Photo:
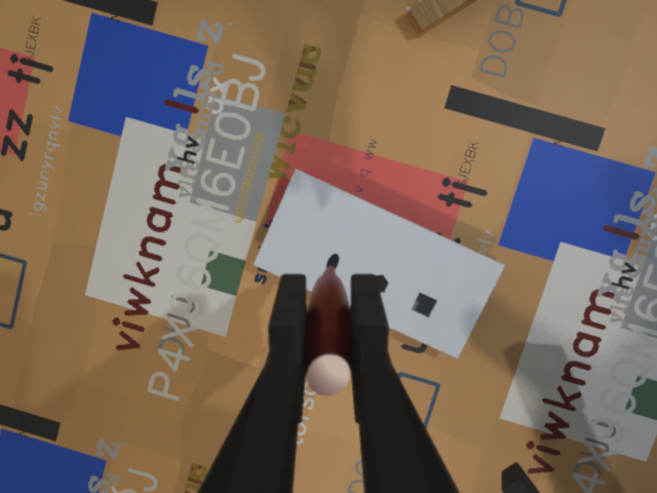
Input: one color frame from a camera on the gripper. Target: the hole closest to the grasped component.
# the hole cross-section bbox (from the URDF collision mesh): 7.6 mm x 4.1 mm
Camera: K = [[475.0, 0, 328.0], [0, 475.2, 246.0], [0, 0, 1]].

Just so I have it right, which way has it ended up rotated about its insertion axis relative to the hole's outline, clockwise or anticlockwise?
Anticlockwise
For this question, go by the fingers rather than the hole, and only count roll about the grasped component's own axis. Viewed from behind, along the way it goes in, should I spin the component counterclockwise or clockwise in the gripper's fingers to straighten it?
counterclockwise
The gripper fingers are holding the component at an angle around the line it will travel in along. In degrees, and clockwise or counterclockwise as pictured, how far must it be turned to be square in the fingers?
19 degrees, counterclockwise
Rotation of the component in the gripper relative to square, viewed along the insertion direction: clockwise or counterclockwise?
Clockwise
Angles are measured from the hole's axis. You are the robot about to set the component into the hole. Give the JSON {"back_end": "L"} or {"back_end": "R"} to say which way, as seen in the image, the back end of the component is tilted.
{"back_end": "R"}
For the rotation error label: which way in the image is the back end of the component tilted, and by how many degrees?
Right, 3°
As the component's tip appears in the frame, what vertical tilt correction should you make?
Tip tilted down
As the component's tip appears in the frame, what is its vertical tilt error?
Tip tilted up
